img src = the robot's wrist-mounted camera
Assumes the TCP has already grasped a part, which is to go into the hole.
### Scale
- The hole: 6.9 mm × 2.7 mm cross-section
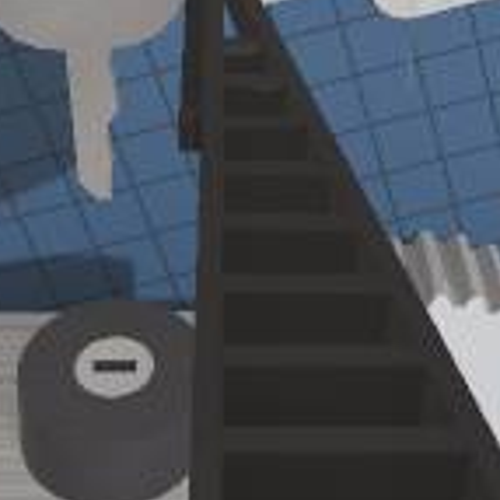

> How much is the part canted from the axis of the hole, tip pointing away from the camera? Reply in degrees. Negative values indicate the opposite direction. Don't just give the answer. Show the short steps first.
If it were straight, the part would be seen about 52° from end-on
It's seen about 58° from end-on
Its tail end leans 58 - 52 = 6° away from the camera, so its tip points towards the camera
So: -6

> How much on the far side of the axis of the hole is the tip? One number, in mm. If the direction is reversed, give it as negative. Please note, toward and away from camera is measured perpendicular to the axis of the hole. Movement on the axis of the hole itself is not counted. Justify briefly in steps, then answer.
Tip at (104, 195), hole at (114, 366)
Gap along the axis ≈ 39.7 mm
Pushed straight in, it lands at (108, 406)
Its miss has a component of 39.2 px towards the camera
Scale that way ≈ 4.92 px/mm
Offset = 39.2 / 4.92 = 8.0 mm
So: -8.0

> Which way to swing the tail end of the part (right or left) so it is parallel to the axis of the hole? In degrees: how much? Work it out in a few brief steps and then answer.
Tip at (104, 195)
20 mm back along its center line: (92, 65)
If it were straight, that would be at (102, 72)
The difference has a component of 10.1 px left
At about 7.59 px/mm, that's 10.1 / 7.59 = 1.3 mm
Its tail end leans asin(1.3 / 20) = 4° that way, so its tip points right
So: right, 4 degrees
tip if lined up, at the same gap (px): (110, 160)
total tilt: 7 degrees
